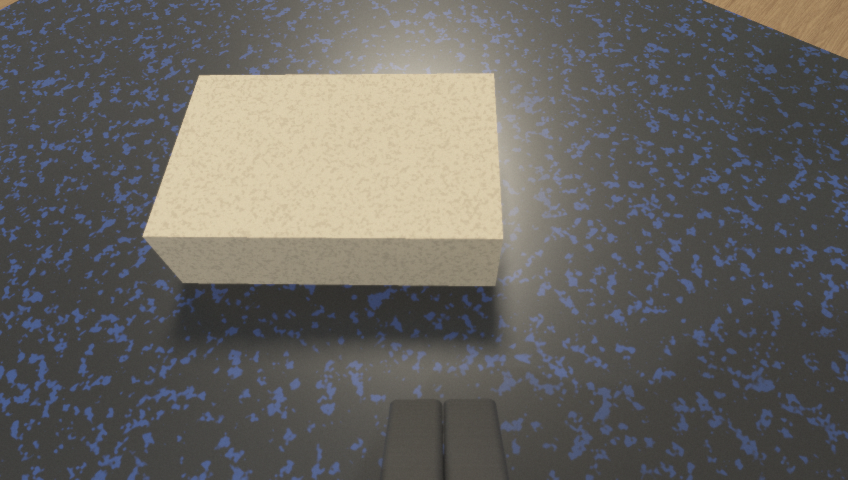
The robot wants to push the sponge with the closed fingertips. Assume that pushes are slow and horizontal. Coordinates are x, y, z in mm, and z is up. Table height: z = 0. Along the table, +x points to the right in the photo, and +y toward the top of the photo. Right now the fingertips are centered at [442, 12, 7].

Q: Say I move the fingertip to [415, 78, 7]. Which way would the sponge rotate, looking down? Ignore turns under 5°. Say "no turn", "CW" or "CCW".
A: no turn
